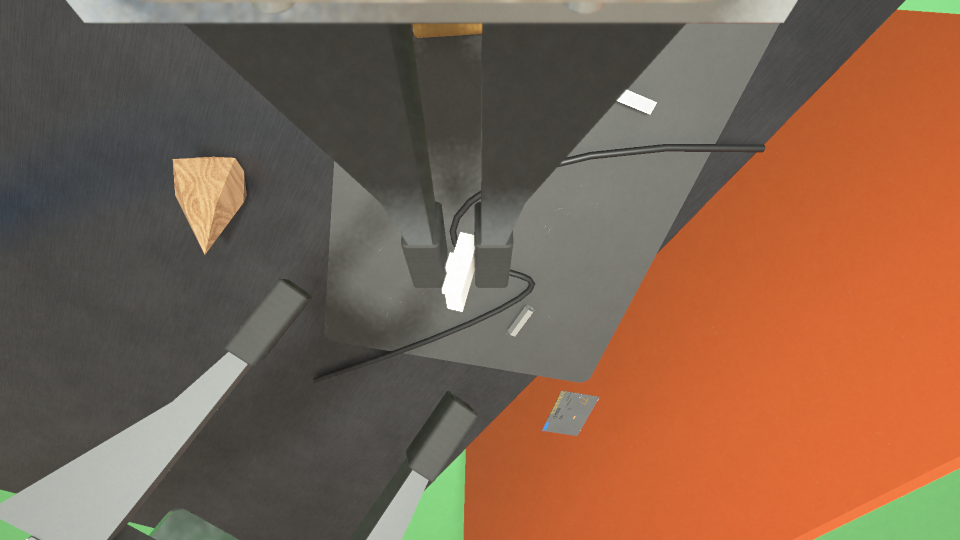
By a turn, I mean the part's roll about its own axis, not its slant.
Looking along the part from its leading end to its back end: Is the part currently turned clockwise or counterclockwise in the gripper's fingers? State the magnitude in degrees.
14° counterclockwise

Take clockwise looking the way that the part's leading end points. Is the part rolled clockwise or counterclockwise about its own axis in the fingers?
Clockwise

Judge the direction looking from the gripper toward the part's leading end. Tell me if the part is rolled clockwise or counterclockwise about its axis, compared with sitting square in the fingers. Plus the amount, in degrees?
14° clockwise
